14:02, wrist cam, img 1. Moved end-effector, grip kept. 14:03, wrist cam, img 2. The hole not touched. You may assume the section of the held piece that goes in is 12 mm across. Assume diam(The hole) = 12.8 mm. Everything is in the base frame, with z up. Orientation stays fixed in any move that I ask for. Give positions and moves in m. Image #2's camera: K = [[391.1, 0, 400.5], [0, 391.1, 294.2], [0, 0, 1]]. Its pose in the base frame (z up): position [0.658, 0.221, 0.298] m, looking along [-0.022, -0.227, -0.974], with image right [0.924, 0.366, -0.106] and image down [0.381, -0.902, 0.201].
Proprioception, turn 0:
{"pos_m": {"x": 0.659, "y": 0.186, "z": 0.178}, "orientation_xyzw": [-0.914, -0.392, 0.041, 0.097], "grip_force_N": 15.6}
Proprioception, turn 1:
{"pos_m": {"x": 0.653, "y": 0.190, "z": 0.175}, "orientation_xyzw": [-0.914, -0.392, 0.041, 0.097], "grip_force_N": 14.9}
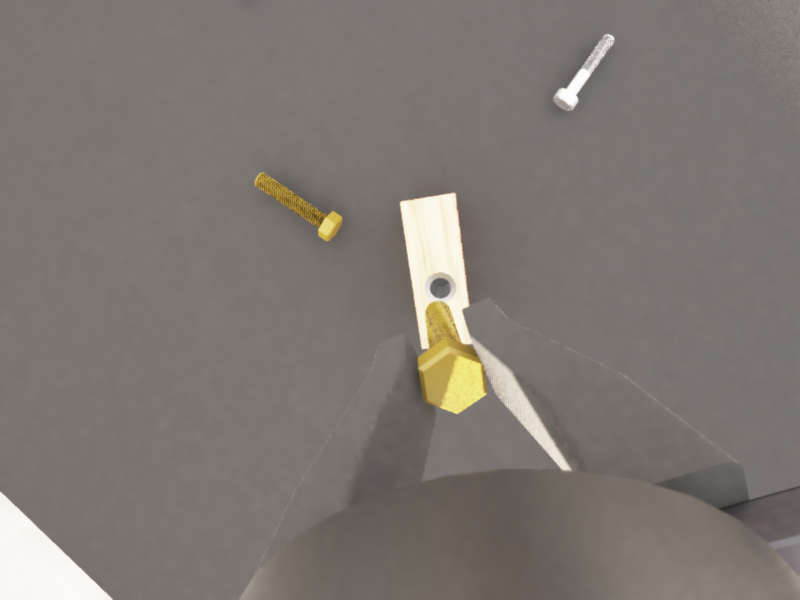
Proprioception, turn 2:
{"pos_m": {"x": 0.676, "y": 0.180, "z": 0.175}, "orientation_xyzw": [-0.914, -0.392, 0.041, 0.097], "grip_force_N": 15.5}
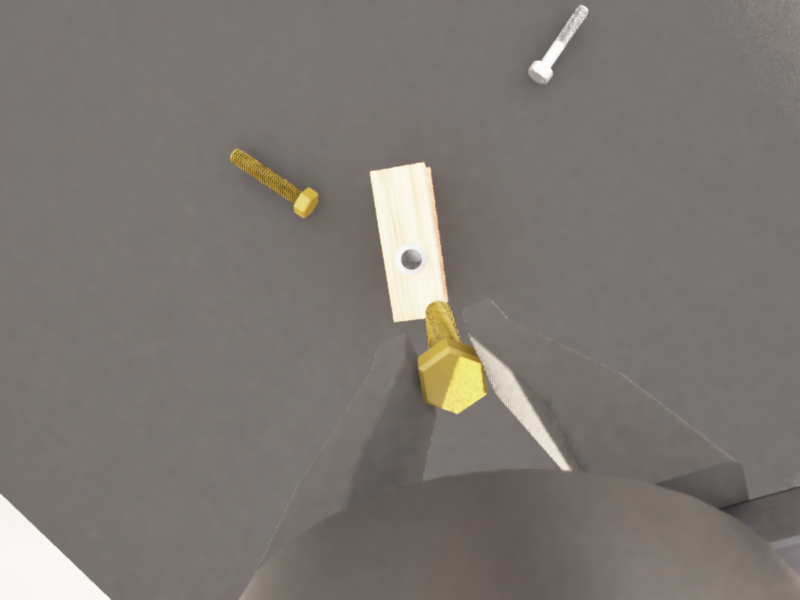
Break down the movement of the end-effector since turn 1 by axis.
{"x": 0.023, "y": -0.010, "z": 0.000}

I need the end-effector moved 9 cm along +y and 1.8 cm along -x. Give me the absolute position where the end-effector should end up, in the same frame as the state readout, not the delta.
{"x": 0.658, "y": 0.270, "z": 0.175}
